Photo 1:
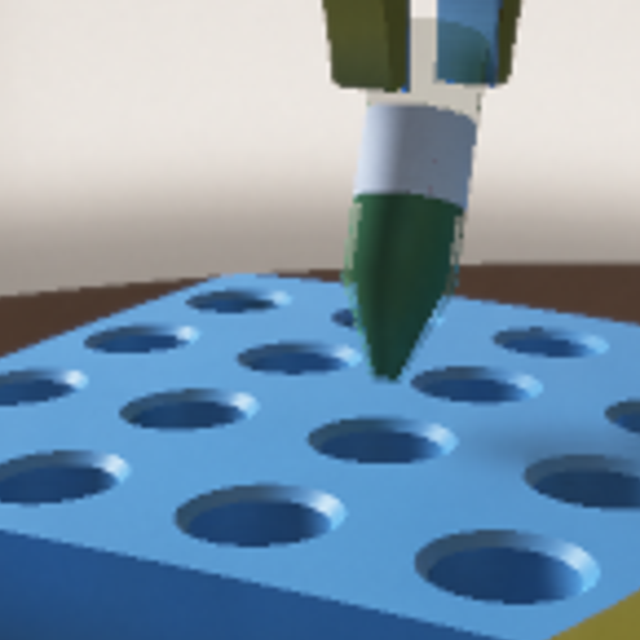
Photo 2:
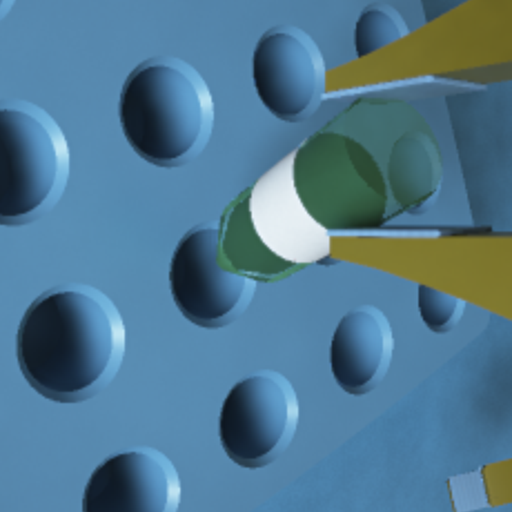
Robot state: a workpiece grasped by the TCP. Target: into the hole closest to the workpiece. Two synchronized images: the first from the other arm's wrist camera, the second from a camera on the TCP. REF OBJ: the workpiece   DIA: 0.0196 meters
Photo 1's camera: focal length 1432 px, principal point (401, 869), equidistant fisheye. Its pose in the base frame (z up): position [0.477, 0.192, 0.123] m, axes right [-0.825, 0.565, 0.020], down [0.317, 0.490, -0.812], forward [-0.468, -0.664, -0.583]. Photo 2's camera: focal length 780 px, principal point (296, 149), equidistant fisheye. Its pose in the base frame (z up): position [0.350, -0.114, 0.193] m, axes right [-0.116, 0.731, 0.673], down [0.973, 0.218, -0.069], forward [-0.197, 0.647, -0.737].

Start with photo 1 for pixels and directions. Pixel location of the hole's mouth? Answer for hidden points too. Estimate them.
(382, 439)
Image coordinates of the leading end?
(385, 381)
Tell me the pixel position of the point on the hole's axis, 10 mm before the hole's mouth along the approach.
(383, 384)
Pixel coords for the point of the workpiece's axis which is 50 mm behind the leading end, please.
(423, 107)
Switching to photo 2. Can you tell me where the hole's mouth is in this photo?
(215, 274)
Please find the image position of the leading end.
(226, 260)
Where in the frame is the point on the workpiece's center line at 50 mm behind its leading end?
(348, 178)
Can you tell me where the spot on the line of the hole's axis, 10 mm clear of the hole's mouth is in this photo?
(241, 276)
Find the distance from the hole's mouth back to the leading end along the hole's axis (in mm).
9 mm
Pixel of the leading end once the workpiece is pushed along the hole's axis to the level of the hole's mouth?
(203, 259)
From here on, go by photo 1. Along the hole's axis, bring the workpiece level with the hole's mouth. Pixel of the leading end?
(384, 430)
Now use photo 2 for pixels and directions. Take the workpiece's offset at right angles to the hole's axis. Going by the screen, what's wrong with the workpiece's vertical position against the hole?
It's high
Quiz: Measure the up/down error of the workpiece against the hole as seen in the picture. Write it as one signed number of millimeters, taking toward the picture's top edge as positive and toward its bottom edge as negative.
+3 mm
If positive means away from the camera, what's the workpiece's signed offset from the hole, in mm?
-4 mm
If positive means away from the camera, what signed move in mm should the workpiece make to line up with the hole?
+4 mm
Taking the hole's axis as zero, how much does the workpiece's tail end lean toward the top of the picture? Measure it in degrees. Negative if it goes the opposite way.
18
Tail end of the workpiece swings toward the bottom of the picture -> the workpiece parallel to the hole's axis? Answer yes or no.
Yes
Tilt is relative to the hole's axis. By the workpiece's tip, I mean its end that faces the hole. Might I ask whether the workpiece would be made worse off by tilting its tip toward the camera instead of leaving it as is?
No
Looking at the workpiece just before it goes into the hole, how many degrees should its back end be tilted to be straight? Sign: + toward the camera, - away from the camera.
-13°
